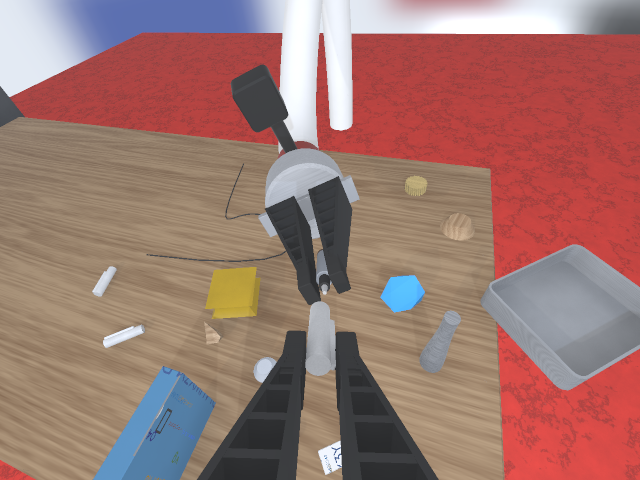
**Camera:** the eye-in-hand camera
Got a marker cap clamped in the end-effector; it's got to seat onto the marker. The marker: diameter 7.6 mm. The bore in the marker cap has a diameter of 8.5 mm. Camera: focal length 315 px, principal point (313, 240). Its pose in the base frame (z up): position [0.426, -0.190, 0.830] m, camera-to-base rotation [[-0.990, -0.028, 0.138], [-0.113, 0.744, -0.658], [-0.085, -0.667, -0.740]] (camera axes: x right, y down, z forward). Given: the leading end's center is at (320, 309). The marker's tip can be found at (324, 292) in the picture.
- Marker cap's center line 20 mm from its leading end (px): (319, 330)
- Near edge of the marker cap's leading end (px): (320, 301)
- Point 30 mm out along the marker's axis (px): (324, 319)
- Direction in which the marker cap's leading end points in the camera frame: [0.04, -0.31, 0.95]
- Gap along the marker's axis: 15 mm
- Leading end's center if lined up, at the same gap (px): (324, 304)
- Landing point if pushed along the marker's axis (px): (320, 297)

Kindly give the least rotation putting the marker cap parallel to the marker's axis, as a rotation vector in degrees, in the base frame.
[1, 0, 0]

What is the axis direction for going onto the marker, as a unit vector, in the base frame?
[0.11, -0.84, -0.52]

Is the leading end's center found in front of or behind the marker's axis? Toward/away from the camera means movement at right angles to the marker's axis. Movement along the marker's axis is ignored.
Behind

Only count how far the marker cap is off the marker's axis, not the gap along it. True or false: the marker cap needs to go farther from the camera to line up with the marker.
False

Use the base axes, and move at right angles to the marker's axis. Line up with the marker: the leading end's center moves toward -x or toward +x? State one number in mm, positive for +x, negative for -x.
-3
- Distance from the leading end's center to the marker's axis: 4 mm
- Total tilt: 1°
